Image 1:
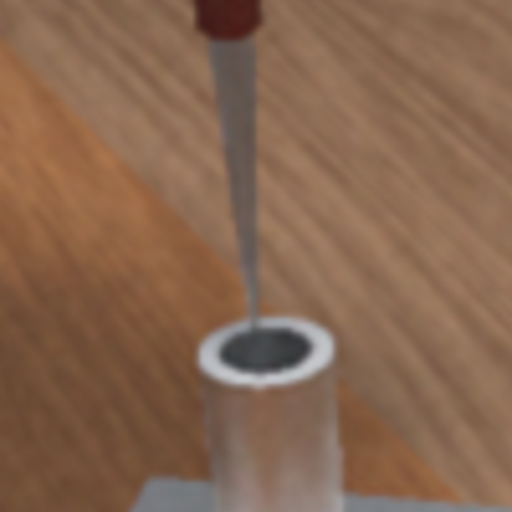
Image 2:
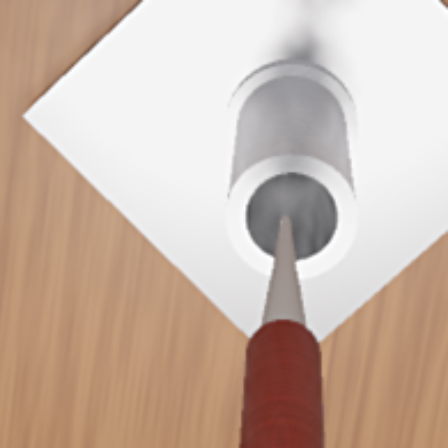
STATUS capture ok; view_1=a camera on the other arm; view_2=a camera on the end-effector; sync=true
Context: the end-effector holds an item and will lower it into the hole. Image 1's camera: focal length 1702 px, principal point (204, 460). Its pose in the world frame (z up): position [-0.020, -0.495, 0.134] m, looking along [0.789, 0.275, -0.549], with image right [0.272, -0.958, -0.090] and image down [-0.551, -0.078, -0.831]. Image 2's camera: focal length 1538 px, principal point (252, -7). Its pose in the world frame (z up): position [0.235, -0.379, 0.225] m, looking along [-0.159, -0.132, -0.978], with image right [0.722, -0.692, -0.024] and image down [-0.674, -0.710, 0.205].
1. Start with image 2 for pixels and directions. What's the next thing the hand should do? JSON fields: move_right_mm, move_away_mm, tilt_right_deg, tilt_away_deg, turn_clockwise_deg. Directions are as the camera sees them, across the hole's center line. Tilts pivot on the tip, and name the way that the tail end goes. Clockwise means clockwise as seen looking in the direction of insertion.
{"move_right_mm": 0.9, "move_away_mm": 1.0, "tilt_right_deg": 0, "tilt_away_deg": 0, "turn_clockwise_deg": 0}
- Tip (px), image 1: (255, 327)
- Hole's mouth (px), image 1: (266, 350)
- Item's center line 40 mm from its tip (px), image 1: (231, 55)
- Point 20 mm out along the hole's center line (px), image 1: (255, 223)
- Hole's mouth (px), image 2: (291, 217)
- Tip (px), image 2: (285, 220)
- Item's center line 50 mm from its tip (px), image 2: (283, 377)
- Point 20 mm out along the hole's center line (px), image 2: (291, 270)
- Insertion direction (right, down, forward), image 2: [0.02, -0.21, 0.98]
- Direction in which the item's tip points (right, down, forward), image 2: [0.03, -0.21, 0.98]
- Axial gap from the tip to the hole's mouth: 3.7 mm
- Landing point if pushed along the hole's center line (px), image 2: (285, 211)
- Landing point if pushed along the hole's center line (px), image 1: (257, 349)
